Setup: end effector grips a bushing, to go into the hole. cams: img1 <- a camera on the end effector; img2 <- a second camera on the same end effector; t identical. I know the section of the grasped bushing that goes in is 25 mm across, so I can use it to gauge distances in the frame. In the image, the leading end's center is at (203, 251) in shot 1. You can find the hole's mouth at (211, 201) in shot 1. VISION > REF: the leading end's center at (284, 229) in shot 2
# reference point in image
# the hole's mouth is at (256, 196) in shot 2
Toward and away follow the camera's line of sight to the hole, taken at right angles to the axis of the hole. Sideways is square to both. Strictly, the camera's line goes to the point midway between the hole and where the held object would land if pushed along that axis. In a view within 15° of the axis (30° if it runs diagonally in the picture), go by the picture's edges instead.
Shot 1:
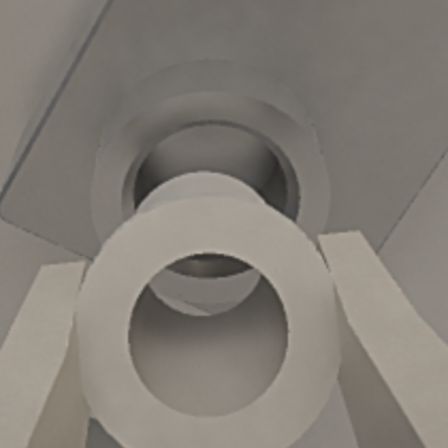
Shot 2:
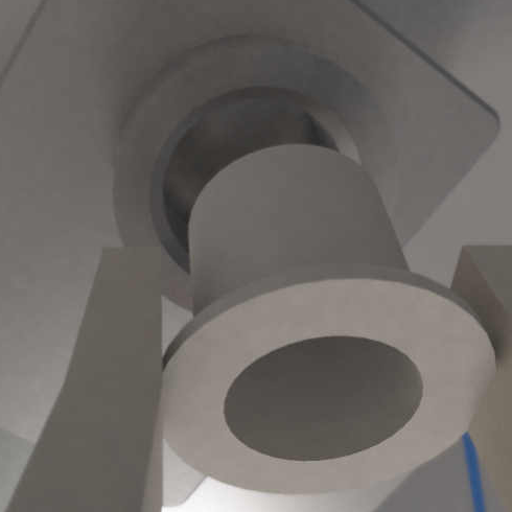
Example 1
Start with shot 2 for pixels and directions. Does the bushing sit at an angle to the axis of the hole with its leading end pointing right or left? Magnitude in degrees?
Right, 10°

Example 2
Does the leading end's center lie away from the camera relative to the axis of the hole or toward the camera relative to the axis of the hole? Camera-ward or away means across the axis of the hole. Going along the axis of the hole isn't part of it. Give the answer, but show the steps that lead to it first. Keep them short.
Shot 2: leading end at (284, 229), hole at (256, 196)
Shot 1: leading end at (203, 251), hole at (211, 201)
Let g be the gap along the axis, d the offset away from shot 2's camera, and s the offset to the right in shot 2
s ≈ 1.4 mm
In shot 2 it looks 5.4 mm out along the axis: 0.34 g + 0.94 d - 0.02 s = 5.4
In shot 1 it looks 7.5 mm out along the axis: 0.55 g - 0.72 d + 0.43 s = 7.5
Solving: g = 13.6 mm, d = 0.8 mm
Answer: Away

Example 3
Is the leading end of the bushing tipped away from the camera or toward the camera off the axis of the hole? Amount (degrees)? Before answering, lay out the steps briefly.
Leading end at (284, 229)
20 mm back along its center line: (308, 340)
If it were straight, that would be at (320, 295)
The difference has a component of 39.8 px away from the camera
At about 8.08 px/mm, that's 39.8 / 8.08 = 4.9 mm
Its tail end leans asin(4.9 / 20) = 14° that way, so its leading end points toward the camera
Answer: Toward, 14°
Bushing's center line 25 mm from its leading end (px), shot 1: (207, 321)
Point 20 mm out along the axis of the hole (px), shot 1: (215, 278)
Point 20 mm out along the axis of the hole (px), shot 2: (281, 247)
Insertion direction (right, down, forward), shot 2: [-0.05, -0.45, 0.89]
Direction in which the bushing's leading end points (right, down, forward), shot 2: [-0.02, -0.70, 0.72]
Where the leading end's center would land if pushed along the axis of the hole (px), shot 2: (267, 196)
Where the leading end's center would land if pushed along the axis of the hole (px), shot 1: (201, 202)

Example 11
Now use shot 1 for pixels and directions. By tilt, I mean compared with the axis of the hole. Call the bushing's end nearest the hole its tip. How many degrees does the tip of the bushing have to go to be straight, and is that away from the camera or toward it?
17°, toward the camera

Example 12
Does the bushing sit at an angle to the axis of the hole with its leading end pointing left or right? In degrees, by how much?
Left, 1°
